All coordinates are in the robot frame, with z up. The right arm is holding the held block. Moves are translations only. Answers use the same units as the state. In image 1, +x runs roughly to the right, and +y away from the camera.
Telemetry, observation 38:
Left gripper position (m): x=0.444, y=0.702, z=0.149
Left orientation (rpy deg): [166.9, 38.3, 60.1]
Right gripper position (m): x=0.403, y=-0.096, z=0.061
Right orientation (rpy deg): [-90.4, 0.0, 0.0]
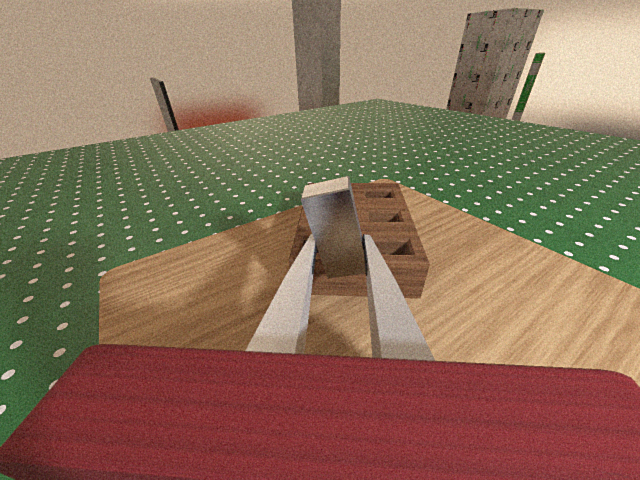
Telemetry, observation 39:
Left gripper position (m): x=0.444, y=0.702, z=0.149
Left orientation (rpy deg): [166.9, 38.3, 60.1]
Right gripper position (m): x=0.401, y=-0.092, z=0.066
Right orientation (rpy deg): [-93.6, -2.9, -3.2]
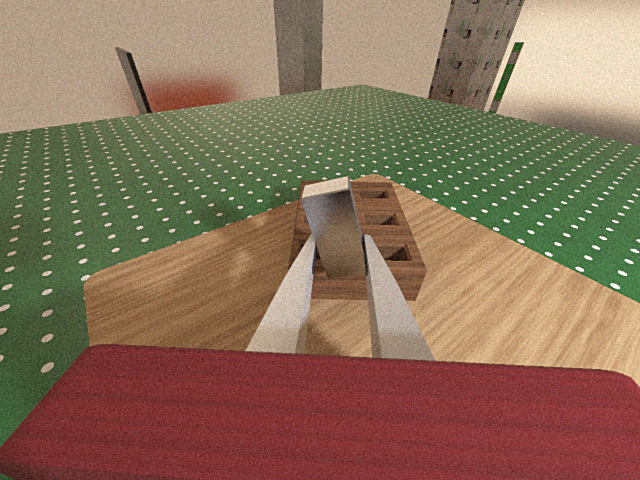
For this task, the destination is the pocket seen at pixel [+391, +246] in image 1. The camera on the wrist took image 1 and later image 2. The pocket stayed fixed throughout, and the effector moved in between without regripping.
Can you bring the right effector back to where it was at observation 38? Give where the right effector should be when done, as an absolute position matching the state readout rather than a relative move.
x=0.403, y=-0.096, z=0.061
